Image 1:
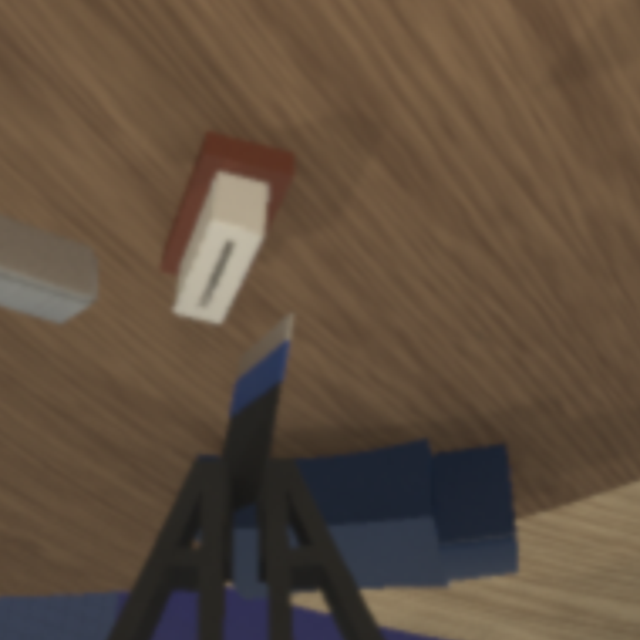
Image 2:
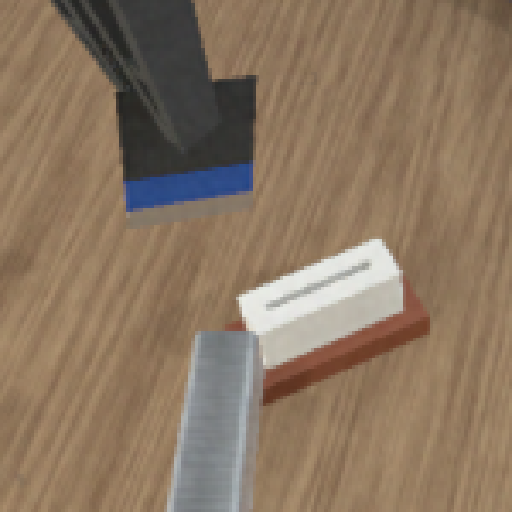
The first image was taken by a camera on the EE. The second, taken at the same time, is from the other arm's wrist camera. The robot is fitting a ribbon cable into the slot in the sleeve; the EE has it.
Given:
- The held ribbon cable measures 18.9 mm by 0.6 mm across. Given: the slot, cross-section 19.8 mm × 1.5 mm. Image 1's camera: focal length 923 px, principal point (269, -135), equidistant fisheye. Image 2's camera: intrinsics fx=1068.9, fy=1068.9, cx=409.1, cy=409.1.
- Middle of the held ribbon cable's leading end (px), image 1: (265, 337)
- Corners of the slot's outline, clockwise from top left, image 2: (264, 303), (369, 258), (373, 264), (267, 309)
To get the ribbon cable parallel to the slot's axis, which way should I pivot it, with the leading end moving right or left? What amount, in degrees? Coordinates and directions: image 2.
Right, 12 degrees
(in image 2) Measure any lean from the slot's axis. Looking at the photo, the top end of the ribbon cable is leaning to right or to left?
right
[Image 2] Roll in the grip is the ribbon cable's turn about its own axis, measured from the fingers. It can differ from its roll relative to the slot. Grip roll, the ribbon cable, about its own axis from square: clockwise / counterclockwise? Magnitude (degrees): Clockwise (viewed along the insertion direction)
Clockwise, 22 degrees
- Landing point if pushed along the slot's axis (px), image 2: (218, 300)
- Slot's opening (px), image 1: (216, 277)
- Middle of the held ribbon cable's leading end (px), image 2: (190, 217)
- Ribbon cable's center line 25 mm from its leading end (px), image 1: (234, 503)
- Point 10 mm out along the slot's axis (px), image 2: (312, 247)
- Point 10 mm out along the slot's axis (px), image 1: (210, 324)
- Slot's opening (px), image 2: (319, 283)
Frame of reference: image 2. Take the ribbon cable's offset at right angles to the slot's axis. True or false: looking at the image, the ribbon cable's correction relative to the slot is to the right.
True
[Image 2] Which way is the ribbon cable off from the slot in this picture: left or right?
left
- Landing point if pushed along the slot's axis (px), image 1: (273, 224)
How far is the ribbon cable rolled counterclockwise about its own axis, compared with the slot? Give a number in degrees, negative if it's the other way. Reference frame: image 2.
-6
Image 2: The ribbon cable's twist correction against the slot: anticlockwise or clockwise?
The twist correction is anticlockwise.
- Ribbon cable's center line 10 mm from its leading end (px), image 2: (189, 171)
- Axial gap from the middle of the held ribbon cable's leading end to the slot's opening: 21.9 mm
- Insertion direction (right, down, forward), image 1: [0.05, -0.44, 0.90]
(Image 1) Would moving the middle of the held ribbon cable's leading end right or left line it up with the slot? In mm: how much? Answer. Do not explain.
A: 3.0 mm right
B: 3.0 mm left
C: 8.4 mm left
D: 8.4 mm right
C
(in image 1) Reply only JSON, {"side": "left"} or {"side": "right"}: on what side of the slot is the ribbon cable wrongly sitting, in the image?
{"side": "right"}
